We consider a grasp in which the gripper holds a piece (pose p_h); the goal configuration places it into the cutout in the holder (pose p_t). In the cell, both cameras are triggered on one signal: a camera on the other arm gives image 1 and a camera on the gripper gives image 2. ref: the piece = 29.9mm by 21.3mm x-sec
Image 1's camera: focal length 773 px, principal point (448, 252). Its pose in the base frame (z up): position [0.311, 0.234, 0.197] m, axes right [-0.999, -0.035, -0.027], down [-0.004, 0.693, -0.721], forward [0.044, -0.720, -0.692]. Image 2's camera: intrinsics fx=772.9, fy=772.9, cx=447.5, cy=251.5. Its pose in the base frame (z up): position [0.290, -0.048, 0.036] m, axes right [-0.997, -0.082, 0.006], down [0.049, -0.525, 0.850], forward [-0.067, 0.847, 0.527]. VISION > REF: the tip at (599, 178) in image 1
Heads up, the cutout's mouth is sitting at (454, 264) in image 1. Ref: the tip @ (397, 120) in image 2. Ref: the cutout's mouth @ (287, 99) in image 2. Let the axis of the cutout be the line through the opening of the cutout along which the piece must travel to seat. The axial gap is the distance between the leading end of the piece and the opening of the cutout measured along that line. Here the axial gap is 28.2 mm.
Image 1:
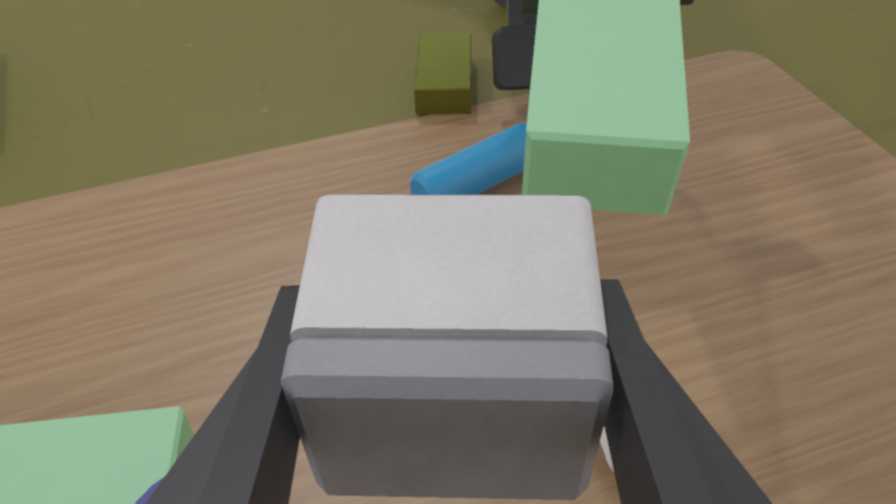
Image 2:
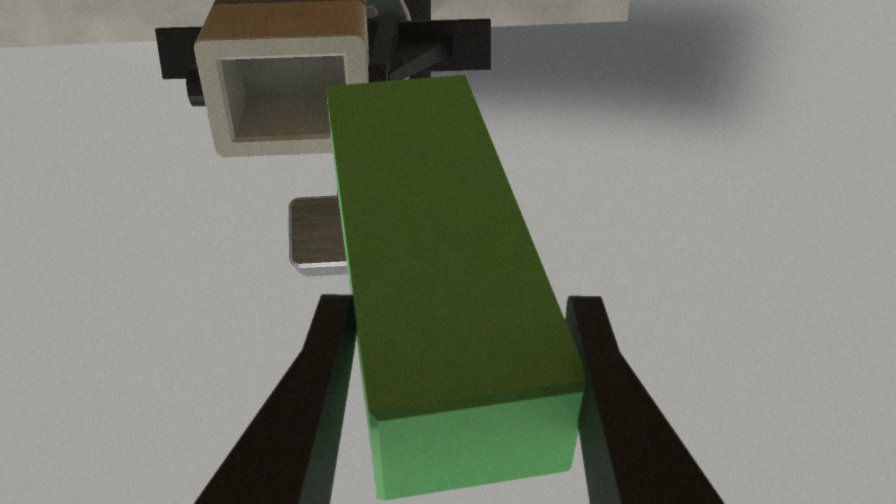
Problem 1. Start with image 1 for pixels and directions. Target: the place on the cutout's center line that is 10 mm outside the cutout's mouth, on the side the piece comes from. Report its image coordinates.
(456, 220)
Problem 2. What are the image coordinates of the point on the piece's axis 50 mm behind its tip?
(603, 18)
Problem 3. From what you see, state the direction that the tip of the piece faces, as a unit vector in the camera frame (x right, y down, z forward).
[-0.13, 0.80, -0.58]
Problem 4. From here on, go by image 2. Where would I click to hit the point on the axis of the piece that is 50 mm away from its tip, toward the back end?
(435, 271)
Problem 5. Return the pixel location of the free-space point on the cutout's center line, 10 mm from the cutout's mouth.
(284, 117)
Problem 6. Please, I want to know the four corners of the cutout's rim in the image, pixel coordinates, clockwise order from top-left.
(219, 61), (343, 57), (350, 134), (234, 139)
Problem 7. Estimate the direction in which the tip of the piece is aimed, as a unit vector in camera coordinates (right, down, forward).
[-0.18, -0.65, 0.73]
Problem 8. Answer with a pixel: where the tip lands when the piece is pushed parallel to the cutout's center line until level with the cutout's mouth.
(393, 69)
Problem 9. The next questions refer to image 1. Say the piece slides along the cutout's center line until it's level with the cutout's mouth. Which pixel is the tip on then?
(615, 292)
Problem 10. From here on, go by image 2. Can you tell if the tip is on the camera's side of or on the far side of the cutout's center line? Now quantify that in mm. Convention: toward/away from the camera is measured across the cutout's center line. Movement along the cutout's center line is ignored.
Camera's side, 11.1 mm
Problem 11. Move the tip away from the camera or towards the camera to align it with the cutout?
Away
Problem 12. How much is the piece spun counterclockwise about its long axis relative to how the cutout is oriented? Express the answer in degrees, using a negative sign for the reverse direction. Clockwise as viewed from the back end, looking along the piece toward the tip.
0
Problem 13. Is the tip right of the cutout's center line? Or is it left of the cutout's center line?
Right
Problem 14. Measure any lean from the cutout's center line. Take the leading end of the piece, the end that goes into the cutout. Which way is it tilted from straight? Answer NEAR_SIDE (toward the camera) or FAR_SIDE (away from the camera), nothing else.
NEAR_SIDE
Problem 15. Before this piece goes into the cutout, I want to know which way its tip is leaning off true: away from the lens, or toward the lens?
Toward the lens
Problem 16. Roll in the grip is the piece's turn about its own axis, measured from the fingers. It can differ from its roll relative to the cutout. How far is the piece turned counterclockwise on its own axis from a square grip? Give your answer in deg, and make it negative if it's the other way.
-1
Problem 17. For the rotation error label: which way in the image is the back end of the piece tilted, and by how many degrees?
Right, 6°
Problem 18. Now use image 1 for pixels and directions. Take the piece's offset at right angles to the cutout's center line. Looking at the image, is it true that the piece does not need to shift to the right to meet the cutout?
Yes
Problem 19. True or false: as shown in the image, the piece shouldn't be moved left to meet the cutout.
False
